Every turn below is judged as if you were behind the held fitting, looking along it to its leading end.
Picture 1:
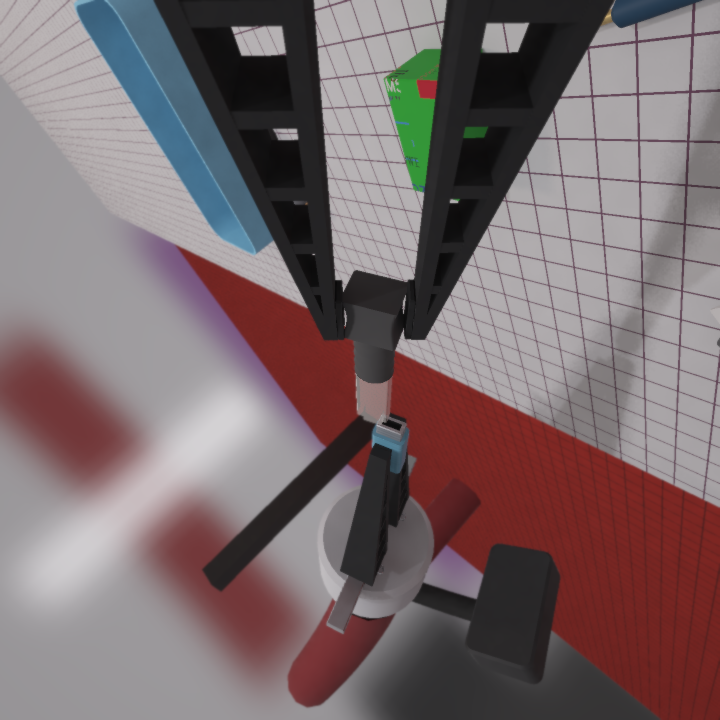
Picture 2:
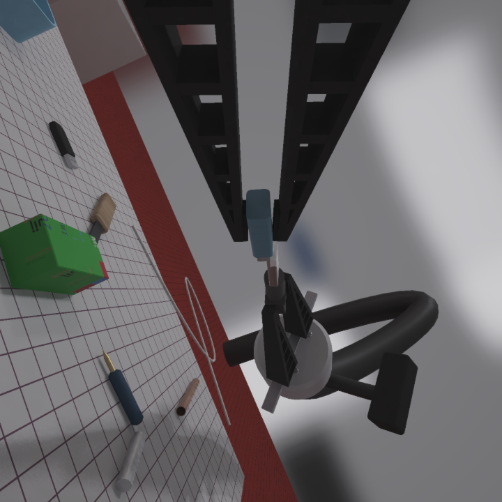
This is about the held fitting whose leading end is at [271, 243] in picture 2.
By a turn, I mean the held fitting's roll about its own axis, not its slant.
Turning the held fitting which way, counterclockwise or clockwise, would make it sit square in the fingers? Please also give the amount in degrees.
Counterclockwise, 19.4°
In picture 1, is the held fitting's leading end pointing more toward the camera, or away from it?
Away
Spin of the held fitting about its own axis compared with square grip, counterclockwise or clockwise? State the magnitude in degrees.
Clockwise, 19.4°
